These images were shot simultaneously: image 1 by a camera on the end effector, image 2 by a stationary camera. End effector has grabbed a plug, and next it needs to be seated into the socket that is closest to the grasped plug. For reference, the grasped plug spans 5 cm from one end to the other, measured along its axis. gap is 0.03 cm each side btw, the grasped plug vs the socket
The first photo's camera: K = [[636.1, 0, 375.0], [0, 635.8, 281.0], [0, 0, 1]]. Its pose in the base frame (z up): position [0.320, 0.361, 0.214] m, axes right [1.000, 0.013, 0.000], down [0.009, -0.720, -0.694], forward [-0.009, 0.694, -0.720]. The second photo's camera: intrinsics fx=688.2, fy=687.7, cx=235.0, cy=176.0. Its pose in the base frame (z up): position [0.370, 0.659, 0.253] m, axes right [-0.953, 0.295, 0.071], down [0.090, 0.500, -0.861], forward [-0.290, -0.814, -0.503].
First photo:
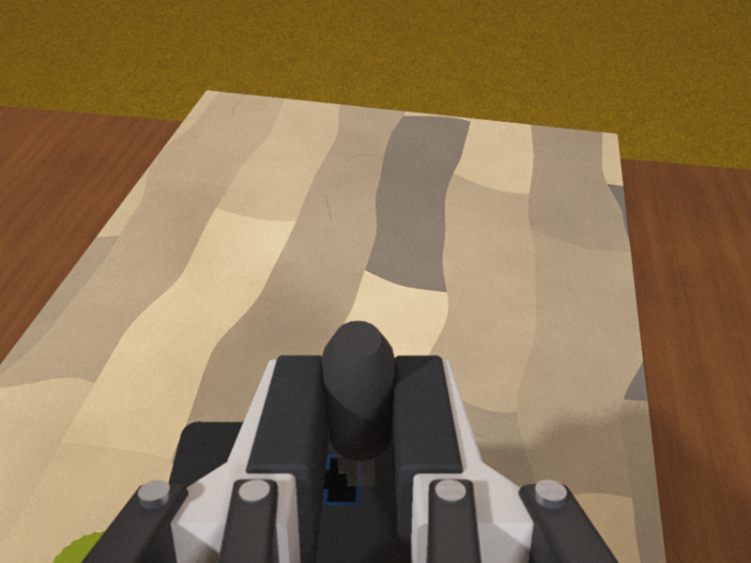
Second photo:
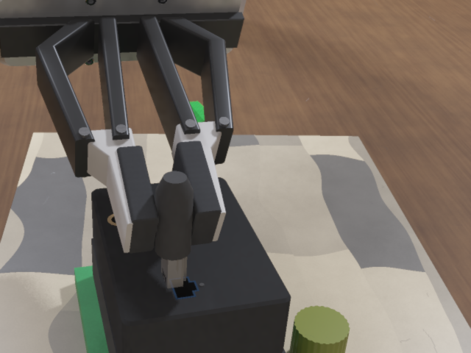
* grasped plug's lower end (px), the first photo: (361, 464)
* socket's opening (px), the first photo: (342, 479)
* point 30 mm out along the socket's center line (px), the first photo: (337, 415)
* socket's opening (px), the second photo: (182, 287)
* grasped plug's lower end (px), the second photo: (171, 279)
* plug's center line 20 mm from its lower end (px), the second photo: (173, 240)
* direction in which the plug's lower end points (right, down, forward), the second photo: [-0.07, 0.86, 0.50]
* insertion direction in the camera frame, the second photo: [-0.07, 0.86, 0.50]
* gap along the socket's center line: 6 mm
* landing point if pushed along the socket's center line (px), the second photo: (171, 290)
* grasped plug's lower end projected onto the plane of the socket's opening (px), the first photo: (362, 476)

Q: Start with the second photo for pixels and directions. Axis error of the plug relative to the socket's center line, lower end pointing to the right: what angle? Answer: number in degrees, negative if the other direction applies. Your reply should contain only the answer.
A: 0

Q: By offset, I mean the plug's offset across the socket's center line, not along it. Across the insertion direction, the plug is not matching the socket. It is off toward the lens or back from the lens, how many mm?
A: Toward the lens, 2 mm.
